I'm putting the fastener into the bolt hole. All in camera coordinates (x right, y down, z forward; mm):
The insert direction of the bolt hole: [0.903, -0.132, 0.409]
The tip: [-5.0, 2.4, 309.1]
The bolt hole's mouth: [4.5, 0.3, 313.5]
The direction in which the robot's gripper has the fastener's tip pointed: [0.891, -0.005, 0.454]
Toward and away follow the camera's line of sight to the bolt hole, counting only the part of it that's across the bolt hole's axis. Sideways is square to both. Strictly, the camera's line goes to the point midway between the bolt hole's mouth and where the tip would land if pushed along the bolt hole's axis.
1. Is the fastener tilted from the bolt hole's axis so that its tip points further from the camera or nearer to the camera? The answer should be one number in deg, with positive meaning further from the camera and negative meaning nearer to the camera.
+3
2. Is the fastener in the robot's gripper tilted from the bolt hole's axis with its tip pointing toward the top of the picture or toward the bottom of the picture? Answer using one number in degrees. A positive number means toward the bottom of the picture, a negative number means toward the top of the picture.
+7
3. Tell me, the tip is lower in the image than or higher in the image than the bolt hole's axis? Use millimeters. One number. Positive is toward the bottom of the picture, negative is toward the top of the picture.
+0.7
